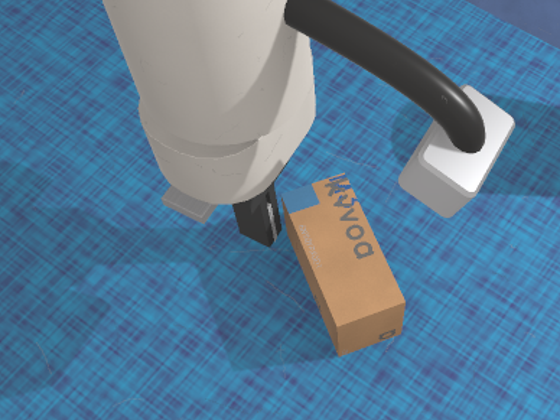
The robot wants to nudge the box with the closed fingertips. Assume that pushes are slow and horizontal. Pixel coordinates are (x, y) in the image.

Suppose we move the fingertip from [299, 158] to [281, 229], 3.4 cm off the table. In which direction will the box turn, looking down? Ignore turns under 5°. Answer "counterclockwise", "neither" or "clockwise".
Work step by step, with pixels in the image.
In the image, it goes mostly down.
The center of mass is at [341, 265]. Projected to the push's height, it's at [341, 252].
The push's line passes left of the center of mass.
Pushing down, left of the center of mass, turns it counterclockwise.
Answer: counterclockwise
